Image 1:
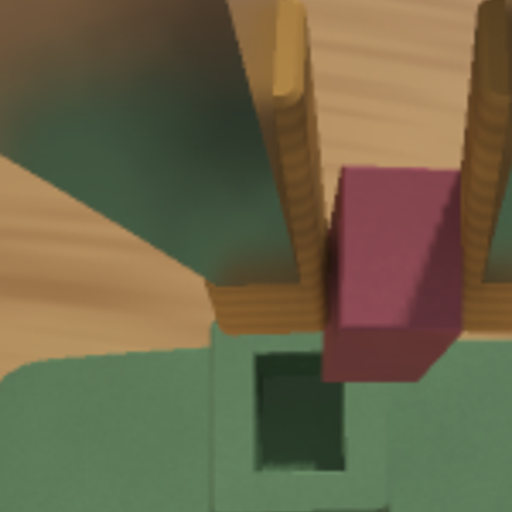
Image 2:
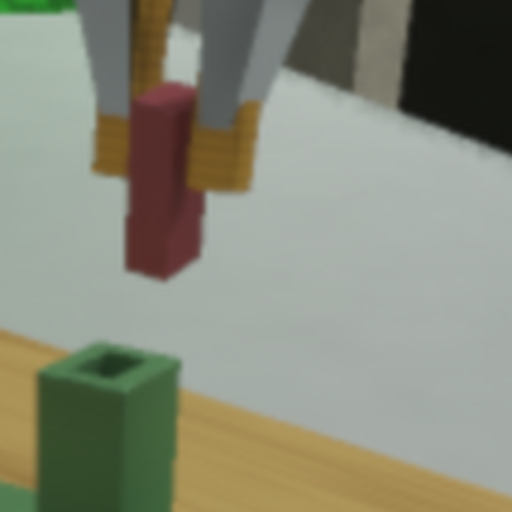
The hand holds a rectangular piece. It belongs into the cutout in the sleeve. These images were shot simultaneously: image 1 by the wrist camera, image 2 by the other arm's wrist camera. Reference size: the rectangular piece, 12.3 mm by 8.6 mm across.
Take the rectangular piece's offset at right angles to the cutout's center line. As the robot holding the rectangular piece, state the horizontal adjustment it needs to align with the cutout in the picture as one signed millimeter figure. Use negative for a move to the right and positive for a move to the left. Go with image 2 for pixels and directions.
+9.0 mm
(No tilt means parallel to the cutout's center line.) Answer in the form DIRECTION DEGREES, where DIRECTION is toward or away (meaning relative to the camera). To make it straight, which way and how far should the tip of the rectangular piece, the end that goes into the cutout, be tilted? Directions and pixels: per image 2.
toward 10
